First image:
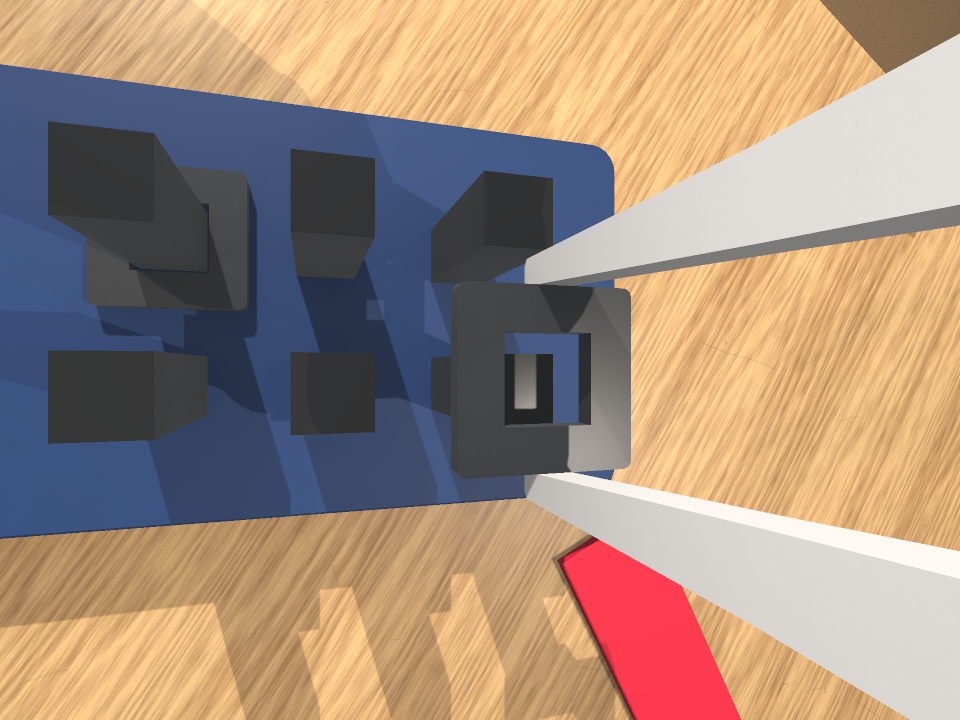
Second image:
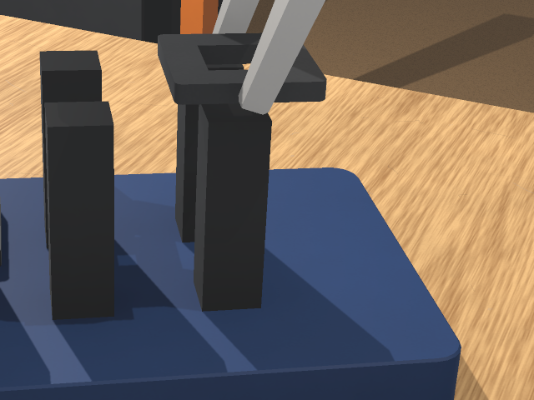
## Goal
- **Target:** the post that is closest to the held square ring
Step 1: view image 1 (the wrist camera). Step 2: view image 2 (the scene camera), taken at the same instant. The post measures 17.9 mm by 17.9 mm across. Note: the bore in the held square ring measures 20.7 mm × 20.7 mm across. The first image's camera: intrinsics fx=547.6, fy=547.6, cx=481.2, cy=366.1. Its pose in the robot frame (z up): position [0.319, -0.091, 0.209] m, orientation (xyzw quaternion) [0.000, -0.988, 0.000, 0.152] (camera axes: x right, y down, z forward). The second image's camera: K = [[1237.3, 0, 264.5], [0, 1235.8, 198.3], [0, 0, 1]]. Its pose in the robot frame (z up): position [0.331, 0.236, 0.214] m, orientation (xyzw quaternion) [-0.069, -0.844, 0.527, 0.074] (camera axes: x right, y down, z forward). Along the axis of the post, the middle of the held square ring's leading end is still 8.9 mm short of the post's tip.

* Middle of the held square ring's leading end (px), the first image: (538, 378)
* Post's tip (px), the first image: (519, 390)
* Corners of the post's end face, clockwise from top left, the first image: (484, 353), (552, 354), (552, 425), (484, 428)
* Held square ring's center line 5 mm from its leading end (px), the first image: (547, 379)
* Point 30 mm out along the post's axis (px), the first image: (576, 396)
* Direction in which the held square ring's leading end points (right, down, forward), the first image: [-0.30, 0.00, 0.95]
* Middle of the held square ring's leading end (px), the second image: (238, 76)
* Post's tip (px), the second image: (234, 109)
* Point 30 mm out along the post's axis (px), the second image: (239, 7)
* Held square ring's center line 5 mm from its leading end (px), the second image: (239, 59)
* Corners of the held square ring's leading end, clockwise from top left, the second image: (156, 53), (294, 51), (326, 101), (174, 105)
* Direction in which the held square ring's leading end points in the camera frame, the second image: [-0.05, 0.90, 0.43]
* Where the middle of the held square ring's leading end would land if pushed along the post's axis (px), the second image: (237, 105)
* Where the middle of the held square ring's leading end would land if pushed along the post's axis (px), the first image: (523, 377)
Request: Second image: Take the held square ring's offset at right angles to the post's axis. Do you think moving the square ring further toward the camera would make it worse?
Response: No
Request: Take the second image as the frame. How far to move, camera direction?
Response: 3.2 mm toward the camera.
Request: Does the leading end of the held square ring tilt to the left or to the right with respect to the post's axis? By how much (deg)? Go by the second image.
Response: 0 degrees
